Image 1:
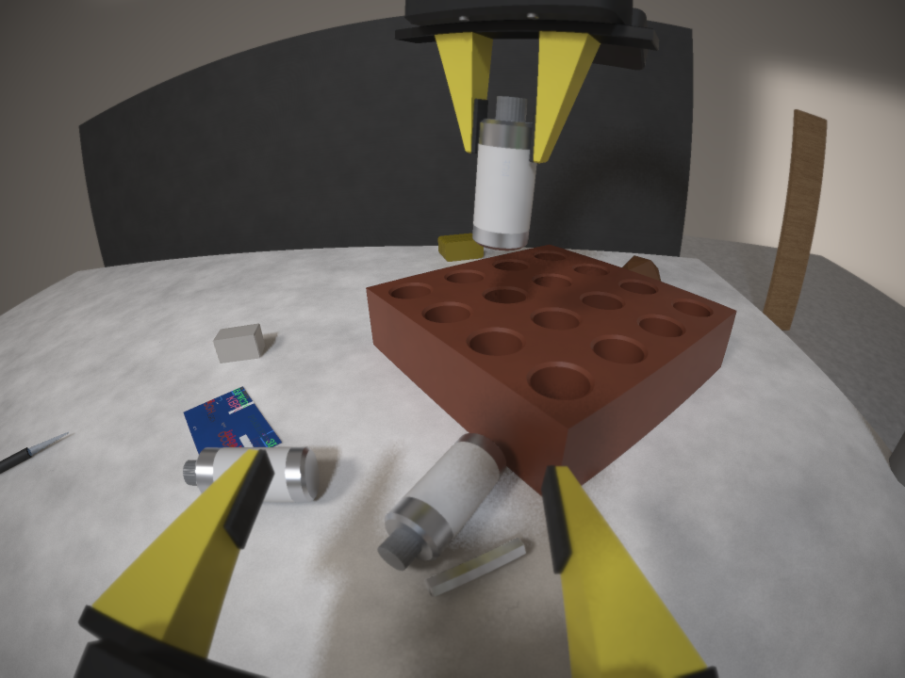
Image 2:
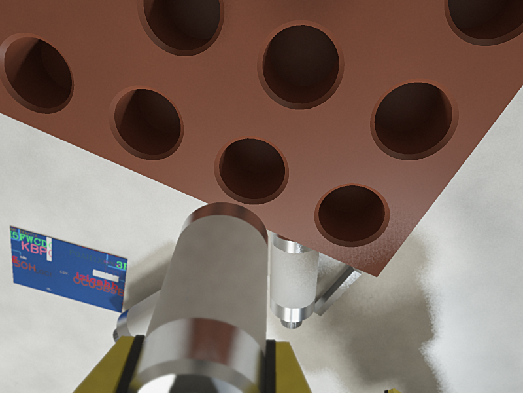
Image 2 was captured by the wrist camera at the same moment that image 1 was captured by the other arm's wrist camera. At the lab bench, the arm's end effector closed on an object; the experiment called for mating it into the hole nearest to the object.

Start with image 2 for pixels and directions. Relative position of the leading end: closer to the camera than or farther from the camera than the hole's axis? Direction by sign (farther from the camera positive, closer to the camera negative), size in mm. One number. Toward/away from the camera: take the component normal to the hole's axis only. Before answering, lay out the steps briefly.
Image 2: leading end at (225, 236), hole at (251, 171)
Image 1: leading end at (499, 242), hole at (496, 340)
Let g be the gap along the axis, d the offset away from image 2's camera, and s the offset to the right in image 2
s ≈ -1.0 mm
In image 2 it looks 23.9 mm out along the axis: 0.45 g + 0.89 d = 23.9
In image 1 it looks 52.6 mm out along the axis: 0.88 g - 0.33 d - 0.34 s = 52.6
Solving: g = 58.4 mm, d = -2.7 mm
So: -2.7
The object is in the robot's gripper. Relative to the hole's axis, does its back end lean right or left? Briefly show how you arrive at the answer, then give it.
Leading end at (225, 236)
50 mm back along its center line: (204, 355)
If it were straight, that would be at (183, 352)
The difference has a component of 21.1 px right
At about 4.13 px/mm, that's 21.1 / 4.13 = 5.1 mm
Its back end leans asin(5.1 / 50) = 6° that way, so its leading end points left
So: Right
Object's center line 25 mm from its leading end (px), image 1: (504, 197)
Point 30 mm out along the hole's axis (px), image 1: (496, 293)
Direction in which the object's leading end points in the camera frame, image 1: [-0.05, 0.85, 0.53]
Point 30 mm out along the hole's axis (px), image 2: (239, 203)
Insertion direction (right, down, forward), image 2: [0.13, -0.49, 0.86]
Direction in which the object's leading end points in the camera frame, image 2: [0.03, -0.50, 0.86]
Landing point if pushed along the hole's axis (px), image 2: (251, 165)
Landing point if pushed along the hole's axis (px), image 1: (498, 338)
